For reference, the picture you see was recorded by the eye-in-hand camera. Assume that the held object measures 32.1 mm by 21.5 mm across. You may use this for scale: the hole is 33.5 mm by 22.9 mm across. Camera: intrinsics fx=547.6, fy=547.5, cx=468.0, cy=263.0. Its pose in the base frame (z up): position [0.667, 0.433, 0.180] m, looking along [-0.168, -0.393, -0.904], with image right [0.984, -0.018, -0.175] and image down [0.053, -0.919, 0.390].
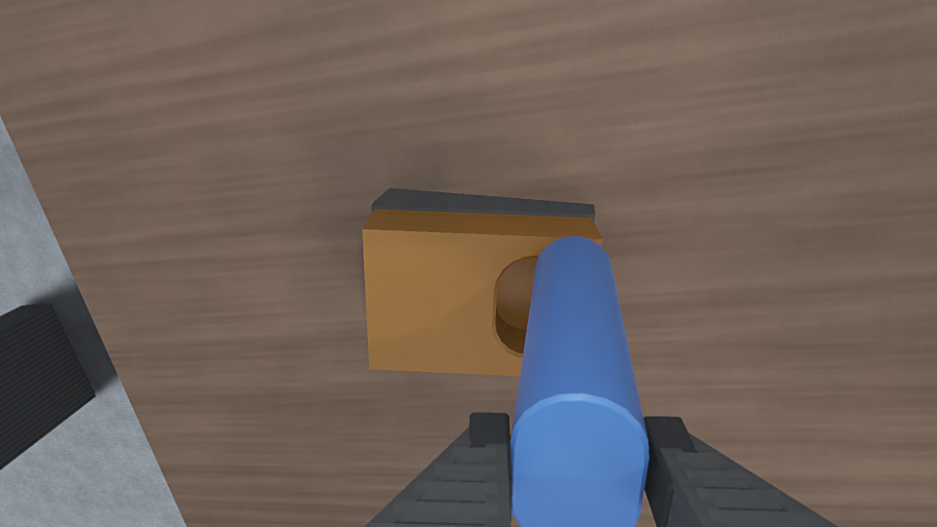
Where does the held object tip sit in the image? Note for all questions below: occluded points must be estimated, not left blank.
[571, 287]
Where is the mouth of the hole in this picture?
[534, 309]
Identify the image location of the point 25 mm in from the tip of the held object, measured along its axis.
[572, 327]
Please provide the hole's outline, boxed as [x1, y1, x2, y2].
[495, 259, 573, 356]
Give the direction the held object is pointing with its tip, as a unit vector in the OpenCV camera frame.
[0.17, -0.35, 0.92]
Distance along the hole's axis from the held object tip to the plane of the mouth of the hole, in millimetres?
1.8 mm
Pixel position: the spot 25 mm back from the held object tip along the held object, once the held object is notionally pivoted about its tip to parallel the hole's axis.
[585, 331]
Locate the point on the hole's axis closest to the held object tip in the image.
[534, 312]
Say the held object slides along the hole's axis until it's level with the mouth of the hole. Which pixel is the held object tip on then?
[571, 285]
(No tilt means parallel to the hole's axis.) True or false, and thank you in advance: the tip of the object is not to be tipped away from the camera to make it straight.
True
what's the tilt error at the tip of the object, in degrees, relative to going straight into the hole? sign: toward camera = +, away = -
-4°
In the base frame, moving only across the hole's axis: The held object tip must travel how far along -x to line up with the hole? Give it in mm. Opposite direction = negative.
+10.5
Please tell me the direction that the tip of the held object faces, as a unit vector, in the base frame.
[-0.01, -0.04, -1.00]
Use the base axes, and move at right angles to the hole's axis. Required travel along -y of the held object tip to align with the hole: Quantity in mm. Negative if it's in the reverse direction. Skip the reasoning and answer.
+8.2
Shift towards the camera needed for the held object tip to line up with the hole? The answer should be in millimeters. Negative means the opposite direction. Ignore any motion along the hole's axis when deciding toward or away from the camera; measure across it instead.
-5.4
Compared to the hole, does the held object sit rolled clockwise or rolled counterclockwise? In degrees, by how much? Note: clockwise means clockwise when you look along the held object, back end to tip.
2° counterclockwise
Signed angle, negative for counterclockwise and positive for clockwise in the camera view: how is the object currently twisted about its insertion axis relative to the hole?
-2°
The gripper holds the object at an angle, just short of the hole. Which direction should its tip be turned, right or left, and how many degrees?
Left, 7 degrees
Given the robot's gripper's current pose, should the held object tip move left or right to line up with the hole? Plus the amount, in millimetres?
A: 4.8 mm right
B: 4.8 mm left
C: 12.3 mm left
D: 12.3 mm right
C
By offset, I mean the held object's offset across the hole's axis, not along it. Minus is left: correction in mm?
-12.3 mm
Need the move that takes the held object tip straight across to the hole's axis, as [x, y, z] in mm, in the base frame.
[-10.5, -8.2, 1.4]
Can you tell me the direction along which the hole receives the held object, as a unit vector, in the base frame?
[-0.14, 0.01, -0.99]
